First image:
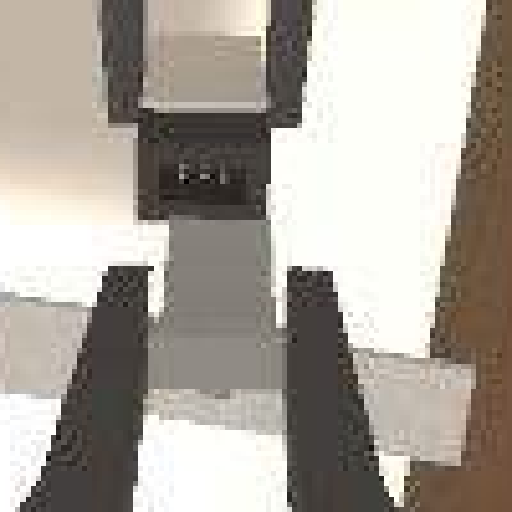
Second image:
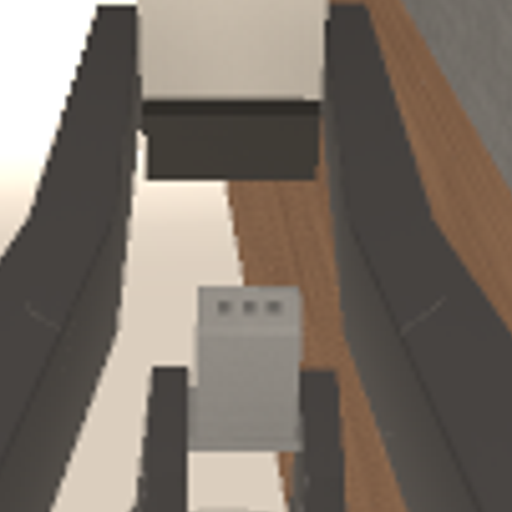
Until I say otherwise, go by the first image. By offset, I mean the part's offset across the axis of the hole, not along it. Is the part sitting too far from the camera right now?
No
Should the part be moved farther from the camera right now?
Yes
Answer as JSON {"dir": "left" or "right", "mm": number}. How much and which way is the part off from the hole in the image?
{"dir": "right", "mm": 2.0}
